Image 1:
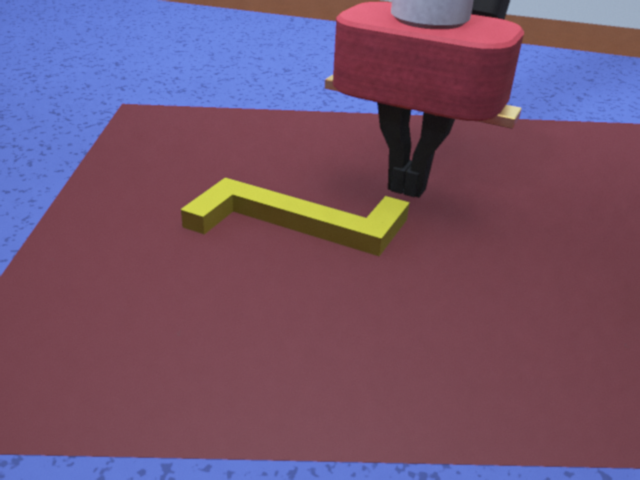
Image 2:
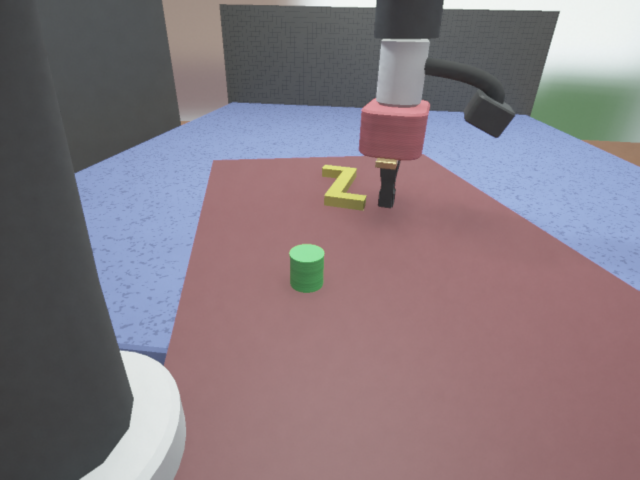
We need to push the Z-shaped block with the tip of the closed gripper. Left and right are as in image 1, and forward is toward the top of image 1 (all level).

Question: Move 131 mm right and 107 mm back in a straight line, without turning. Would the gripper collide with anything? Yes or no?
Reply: Yes
